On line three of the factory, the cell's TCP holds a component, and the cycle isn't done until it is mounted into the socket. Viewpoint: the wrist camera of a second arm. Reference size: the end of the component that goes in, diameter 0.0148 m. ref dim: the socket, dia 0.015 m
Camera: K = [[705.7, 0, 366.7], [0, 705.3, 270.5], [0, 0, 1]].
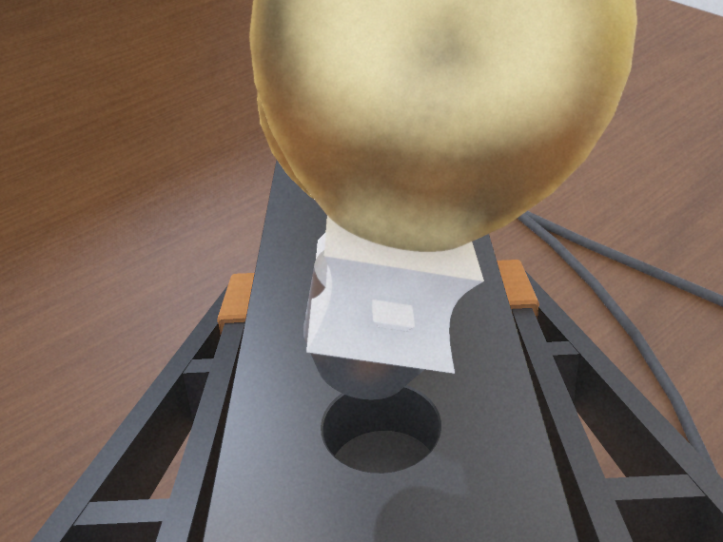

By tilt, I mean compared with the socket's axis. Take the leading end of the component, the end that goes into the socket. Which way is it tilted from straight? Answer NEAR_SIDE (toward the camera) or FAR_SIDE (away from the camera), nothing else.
NEAR_SIDE
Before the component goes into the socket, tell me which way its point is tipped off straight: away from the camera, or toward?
Toward
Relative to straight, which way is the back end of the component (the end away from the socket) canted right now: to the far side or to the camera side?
Far side
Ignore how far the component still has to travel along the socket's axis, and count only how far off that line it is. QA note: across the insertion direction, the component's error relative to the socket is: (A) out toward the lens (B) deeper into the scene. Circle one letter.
A
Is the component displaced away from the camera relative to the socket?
No
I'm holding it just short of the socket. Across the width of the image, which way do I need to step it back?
To the right.
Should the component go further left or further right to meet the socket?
right
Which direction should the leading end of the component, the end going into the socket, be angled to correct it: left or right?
right
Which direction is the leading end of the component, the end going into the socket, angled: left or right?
left
